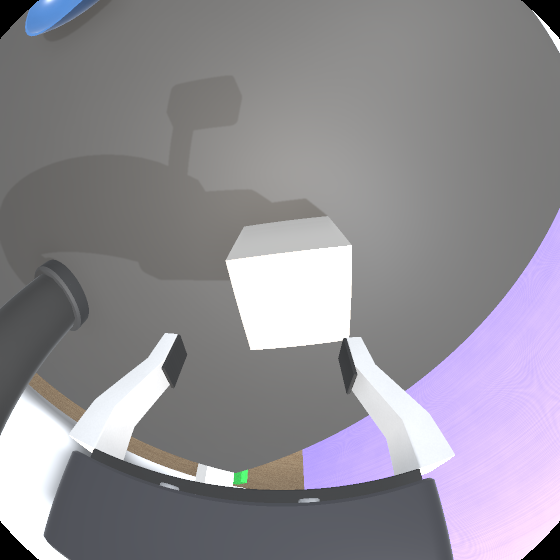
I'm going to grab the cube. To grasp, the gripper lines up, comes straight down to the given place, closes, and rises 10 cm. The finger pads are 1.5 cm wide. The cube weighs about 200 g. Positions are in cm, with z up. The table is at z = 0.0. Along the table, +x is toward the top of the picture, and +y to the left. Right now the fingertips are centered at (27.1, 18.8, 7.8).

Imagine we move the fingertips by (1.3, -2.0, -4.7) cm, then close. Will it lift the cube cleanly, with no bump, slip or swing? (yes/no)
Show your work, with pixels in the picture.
Open fingertips: (232, 280) and (357, 281)
Their height above the table: 3.1 cm
Way in: clear.
The fingers overlap it by 2.9 cm from their tips.
Width at the pads: 6.2 cm
Once gripped, the pads press on it about 5° from head-on.
Weight: about 200 g
Center of mass: (292, 278), 0.2 cm horizontally from the middle of where it's gripped
The pads can hold that.
Answer: yes

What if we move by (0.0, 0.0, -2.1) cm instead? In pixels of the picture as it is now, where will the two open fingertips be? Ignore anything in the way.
(195, 321) and (333, 323)

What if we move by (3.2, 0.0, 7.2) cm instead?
(81, 438) and (416, 466)
